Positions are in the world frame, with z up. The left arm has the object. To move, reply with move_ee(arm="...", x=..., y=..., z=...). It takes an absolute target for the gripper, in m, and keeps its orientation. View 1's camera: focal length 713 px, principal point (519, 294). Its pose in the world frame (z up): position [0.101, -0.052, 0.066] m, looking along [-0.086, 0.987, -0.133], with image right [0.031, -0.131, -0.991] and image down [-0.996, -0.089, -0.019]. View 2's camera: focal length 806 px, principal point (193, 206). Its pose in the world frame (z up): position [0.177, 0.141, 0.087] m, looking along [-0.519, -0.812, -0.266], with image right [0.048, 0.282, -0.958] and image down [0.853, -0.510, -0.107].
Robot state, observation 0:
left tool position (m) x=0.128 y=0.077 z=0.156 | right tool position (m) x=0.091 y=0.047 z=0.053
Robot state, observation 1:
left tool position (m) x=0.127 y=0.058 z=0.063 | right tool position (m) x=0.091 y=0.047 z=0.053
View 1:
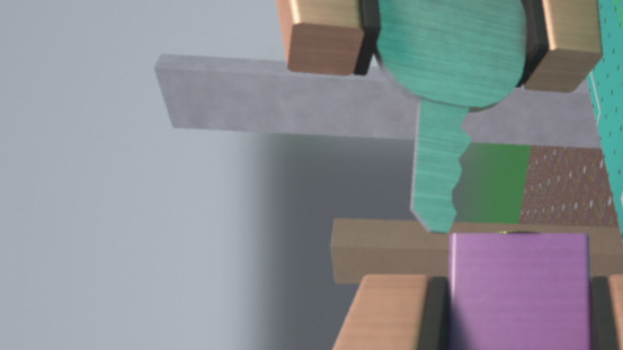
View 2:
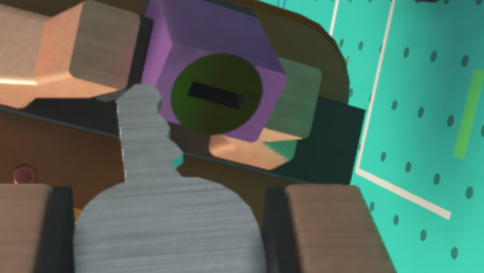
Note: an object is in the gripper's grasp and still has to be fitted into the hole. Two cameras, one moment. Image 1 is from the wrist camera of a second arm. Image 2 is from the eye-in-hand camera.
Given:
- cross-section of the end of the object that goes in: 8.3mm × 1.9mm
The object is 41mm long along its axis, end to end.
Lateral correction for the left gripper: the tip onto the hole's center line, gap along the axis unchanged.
move_ee(arm="left", x=0.127, y=0.057, z=0.051)

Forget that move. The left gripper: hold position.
move_ee(arm="left", x=0.127, y=0.058, z=0.063)
